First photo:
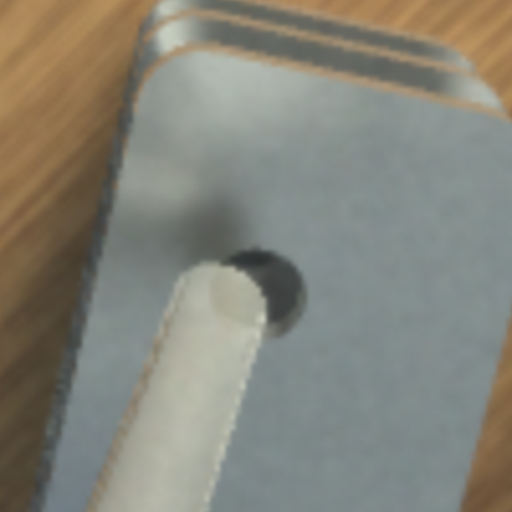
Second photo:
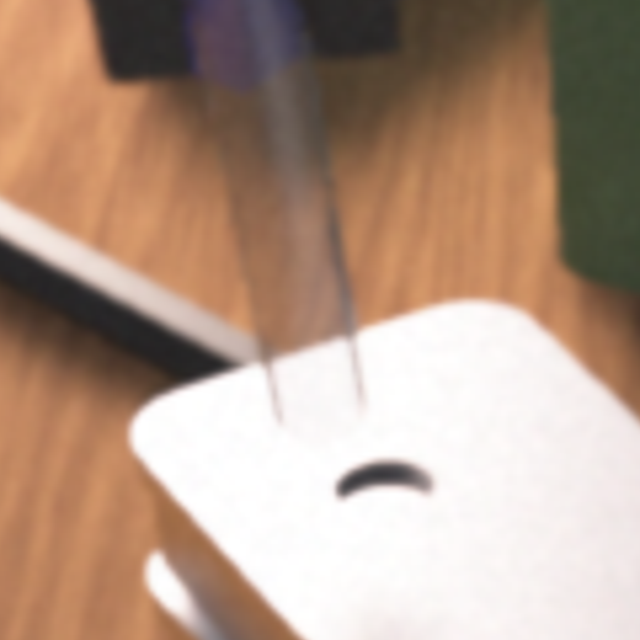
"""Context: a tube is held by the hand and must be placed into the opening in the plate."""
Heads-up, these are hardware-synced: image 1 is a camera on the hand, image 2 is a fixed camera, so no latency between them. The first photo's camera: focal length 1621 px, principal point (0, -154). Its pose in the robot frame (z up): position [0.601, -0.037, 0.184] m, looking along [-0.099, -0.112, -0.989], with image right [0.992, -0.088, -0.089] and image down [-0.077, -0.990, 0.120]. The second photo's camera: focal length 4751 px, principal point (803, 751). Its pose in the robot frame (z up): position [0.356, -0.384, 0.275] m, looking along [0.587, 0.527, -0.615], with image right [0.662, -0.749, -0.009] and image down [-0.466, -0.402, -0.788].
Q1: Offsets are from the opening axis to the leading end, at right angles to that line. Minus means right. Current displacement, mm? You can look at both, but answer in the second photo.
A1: 5 mm
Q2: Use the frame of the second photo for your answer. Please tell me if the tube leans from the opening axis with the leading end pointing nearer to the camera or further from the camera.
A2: further
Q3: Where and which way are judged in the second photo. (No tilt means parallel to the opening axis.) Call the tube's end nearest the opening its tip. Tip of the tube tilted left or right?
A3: Right
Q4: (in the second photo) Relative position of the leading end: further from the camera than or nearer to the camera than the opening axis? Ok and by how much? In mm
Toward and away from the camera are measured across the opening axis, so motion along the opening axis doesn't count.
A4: 0 mm
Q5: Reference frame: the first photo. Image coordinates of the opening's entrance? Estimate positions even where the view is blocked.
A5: (257, 295)
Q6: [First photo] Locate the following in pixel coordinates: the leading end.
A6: (220, 303)
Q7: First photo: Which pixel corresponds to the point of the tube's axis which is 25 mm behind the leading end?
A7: (158, 476)
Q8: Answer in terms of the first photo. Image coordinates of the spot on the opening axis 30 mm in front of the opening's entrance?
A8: (281, 430)
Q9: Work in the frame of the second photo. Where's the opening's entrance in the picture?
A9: (383, 486)
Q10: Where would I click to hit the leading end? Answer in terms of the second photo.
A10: (320, 407)
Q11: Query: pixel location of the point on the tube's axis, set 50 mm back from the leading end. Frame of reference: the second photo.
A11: (256, 65)
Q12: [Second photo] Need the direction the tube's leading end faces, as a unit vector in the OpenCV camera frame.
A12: [0.02, 0.52, 0.85]
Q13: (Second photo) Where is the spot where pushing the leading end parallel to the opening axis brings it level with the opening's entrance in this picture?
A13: (327, 492)
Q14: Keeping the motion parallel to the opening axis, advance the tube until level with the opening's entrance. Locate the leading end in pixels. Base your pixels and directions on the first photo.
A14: (216, 267)
